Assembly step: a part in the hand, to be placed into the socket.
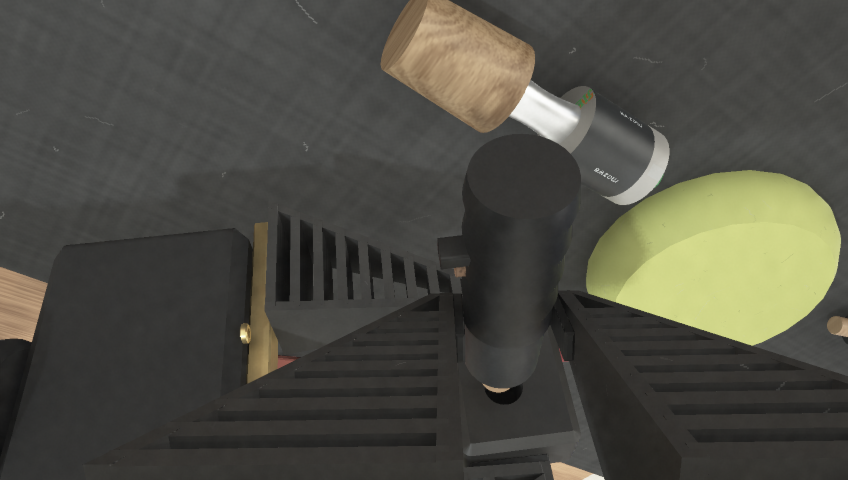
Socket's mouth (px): (503, 386)
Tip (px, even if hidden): (497, 376)
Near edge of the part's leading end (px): (495, 391)
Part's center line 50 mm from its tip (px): (513, 253)
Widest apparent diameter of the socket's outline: 39 px
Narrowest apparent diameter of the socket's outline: 36 px
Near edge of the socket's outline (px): (500, 404)
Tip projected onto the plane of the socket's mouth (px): (496, 386)
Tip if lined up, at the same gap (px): (504, 376)
